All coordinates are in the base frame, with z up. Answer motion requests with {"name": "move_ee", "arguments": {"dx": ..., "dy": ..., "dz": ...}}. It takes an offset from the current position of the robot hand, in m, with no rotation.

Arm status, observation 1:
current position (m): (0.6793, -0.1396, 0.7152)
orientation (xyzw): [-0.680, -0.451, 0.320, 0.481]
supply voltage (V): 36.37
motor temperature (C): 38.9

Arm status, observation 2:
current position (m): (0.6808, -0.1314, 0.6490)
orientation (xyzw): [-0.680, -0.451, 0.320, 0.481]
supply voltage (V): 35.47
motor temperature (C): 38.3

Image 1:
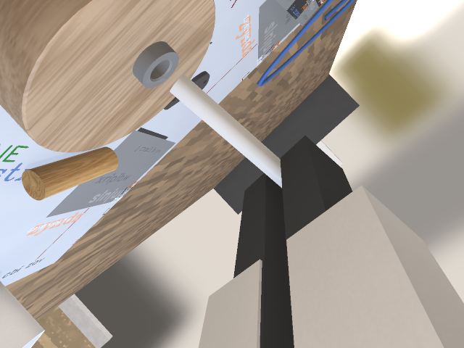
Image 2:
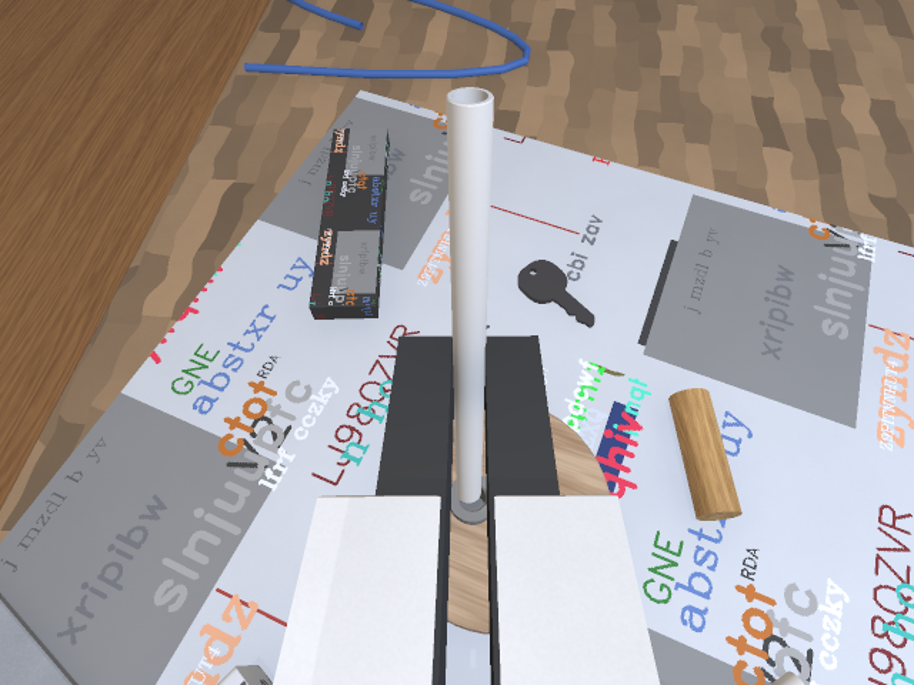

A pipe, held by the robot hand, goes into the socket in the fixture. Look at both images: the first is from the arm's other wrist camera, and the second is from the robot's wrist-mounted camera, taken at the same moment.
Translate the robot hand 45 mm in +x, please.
{"name": "move_ee", "arguments": {"dx": 0.0450, "dy": 0.0000, "dz": 0.0000}}
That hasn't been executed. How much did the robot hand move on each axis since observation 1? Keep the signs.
(0.0015, 0.0082, -0.0662)
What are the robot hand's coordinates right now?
(0.6808, -0.1314, 0.6490)
